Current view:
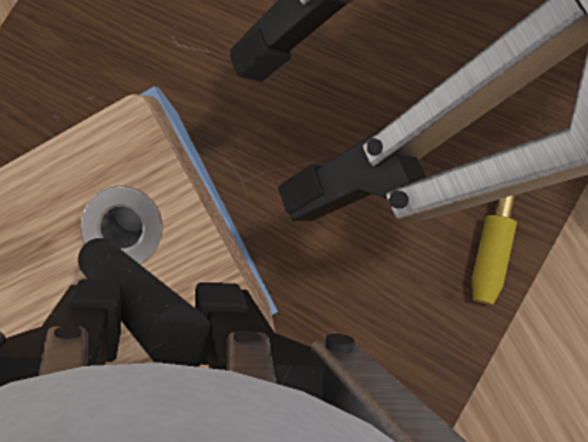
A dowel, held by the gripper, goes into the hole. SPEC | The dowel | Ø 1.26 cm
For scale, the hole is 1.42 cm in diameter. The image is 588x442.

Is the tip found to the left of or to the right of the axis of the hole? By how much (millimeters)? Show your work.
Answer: Tip at [98, 258], hole at [120, 228]
Gap along the axis ≈ 23.6 mm
Pushed straight in, it lands at [111, 242]
Its miss has a component of 9.1 px to the left
Scale that way ≈ 3.0 px/mm
Offset = 9.1 / 3.0 = 3.0 mm
Answer: 3.0 mm left
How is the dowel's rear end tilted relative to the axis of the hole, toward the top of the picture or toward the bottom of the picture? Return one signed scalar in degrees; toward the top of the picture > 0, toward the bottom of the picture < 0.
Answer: 2
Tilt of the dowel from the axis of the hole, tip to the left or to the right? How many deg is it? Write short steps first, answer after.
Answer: Tip at [98, 258]
50 mm back along its center line: [140, 300]
If it were straight, that would be at [58, 310]
The difference has a component of 79.2 px to the right
At about 4.37 px/mm, that's 79.2 / 4.37 = 18.1 mm
Its rear end leans asin(18.1 / 50) = 21° that way, so its tip points to the left
Answer: 21° left
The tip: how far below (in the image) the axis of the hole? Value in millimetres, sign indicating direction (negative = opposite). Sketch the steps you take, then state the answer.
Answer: Tip at [98, 258], hole at [120, 228]
Gap along the axis ≈ 23.6 mm
Pushed straight in, it lands at [111, 242]
Its miss has a component of 14.6 px toward the bottom of the picture
Scale that way ≈ 2.99 px/mm
Offset = 14.6 / 2.99 = 4.9 mm
Answer: 4.9
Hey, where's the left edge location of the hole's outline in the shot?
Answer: [99, 227]
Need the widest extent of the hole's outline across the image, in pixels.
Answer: 43
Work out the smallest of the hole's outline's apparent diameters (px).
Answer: 42
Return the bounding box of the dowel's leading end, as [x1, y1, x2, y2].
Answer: [77, 237, 119, 280]
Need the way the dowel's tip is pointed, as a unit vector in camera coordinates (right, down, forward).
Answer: [-0.25, -0.05, 0.97]
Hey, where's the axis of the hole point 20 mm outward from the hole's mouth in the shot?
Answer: [110, 240]
